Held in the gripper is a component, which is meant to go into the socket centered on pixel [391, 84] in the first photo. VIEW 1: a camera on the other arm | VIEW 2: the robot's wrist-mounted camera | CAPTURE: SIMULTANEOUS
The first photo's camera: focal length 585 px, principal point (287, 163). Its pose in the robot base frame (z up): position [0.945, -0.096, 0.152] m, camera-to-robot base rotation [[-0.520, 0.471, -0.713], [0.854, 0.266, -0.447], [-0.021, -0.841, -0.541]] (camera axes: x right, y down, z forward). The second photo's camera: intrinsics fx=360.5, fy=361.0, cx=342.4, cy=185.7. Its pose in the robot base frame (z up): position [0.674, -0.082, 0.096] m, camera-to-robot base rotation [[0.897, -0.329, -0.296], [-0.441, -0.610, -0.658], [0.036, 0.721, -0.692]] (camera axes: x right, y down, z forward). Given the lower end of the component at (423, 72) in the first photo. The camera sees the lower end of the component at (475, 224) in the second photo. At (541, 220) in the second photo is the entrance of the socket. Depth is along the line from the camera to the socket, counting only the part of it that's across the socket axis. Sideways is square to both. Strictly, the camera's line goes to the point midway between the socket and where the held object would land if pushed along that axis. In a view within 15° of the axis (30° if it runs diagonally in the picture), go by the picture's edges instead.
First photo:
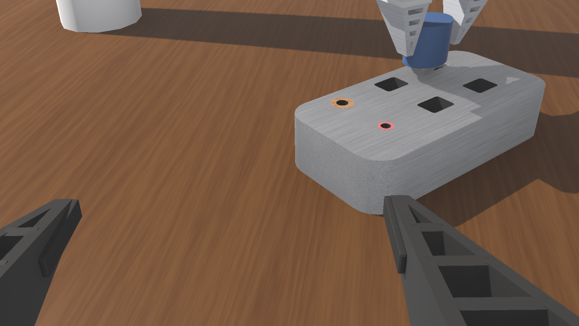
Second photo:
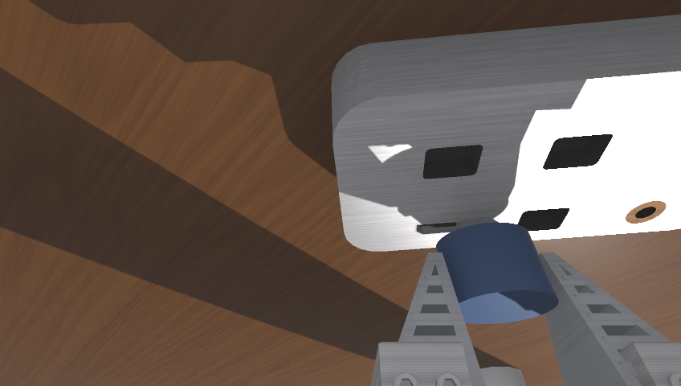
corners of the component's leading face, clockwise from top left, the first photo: (413, 72), (422, 68), (432, 71), (423, 76)
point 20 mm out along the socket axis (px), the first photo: (394, 45)
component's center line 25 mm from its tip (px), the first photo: (429, 24)
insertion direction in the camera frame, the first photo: [0.02, 0.84, 0.54]
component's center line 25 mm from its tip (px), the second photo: (499, 299)
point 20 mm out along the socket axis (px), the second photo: (571, 276)
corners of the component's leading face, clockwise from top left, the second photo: (462, 220), (490, 216), (488, 228), (461, 231)
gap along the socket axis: 0.8 mm
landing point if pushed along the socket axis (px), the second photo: (475, 222)
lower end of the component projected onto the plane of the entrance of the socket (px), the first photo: (422, 73)
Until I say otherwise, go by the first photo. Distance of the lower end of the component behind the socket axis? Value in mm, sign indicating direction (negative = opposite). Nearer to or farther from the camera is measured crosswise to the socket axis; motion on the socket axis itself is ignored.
15.0
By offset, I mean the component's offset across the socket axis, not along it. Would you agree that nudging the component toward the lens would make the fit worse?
No
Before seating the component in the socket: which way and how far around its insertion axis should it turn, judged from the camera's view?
clockwise 7.1°
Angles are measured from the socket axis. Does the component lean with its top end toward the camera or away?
away
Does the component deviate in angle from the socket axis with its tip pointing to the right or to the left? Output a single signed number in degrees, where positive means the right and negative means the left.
-1.4
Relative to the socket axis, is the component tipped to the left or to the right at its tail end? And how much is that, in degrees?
right, 1.4 deg
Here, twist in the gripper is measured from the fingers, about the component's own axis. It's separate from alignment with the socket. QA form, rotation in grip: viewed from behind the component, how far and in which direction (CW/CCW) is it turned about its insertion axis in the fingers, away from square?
11.6° CCW
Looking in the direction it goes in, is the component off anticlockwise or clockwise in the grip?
anticlockwise
